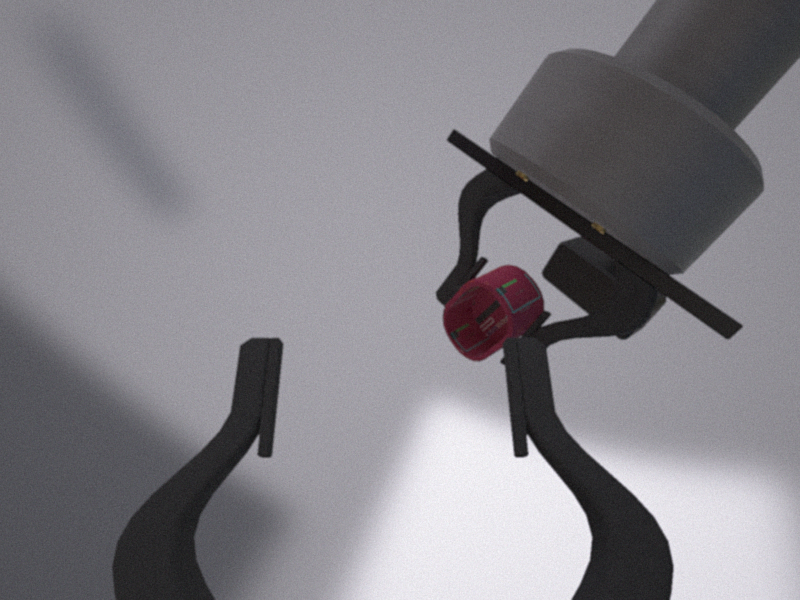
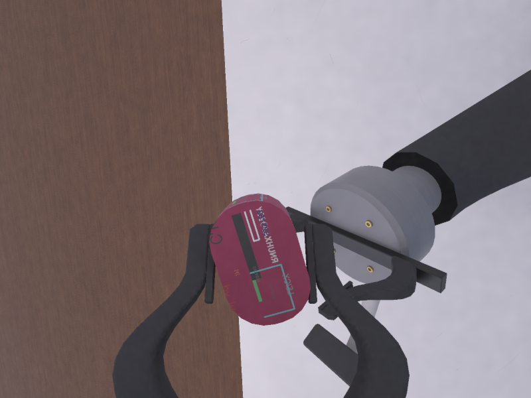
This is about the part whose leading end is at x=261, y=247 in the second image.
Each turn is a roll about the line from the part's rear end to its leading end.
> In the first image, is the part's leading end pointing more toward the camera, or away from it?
toward

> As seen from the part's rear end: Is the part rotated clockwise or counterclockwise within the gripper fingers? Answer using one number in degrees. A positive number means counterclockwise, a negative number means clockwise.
+16.8

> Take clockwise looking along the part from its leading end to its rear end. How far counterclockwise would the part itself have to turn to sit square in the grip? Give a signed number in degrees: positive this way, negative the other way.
+16.8
